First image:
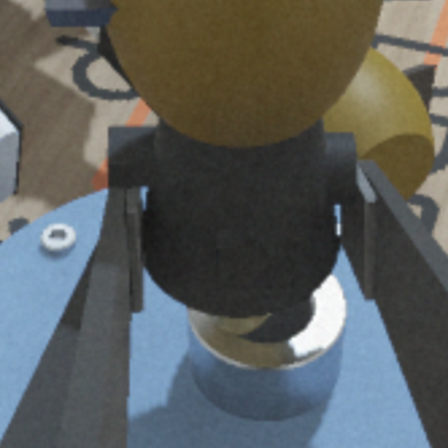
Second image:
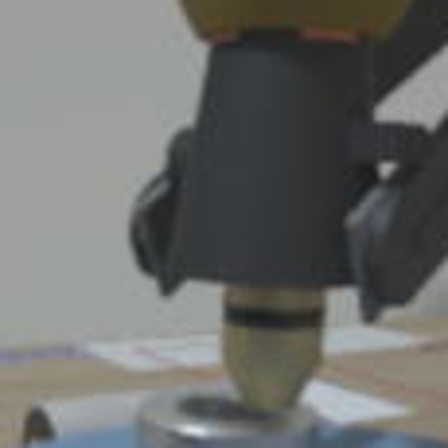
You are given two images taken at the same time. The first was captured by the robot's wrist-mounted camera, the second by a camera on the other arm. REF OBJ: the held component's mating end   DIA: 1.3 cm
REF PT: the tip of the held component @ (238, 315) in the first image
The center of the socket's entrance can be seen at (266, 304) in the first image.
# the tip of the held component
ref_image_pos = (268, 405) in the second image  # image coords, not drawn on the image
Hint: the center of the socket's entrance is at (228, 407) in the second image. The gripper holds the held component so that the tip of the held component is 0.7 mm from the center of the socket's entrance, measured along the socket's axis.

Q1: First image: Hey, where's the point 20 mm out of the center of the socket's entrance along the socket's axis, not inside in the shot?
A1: (270, 211)
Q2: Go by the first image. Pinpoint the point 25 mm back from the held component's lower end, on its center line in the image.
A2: (239, 196)
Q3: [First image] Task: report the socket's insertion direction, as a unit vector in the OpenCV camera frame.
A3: [0.01, 0.70, 0.72]
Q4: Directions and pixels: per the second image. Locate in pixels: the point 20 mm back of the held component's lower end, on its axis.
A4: (277, 248)
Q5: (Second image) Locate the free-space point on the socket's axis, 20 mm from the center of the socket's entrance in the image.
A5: (236, 252)
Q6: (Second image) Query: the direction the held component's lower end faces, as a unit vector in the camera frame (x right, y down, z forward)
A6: [-0.03, 0.97, 0.22]
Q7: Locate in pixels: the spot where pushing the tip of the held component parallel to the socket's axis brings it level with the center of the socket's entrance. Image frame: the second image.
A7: (268, 410)
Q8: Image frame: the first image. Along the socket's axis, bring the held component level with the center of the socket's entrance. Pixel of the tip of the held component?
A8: (238, 318)
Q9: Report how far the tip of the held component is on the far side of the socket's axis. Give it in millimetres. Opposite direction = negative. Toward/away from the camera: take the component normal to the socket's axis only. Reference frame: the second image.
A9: 0
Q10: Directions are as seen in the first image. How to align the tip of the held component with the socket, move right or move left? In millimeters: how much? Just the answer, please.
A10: right, 4 mm
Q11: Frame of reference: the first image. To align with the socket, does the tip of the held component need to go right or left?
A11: right
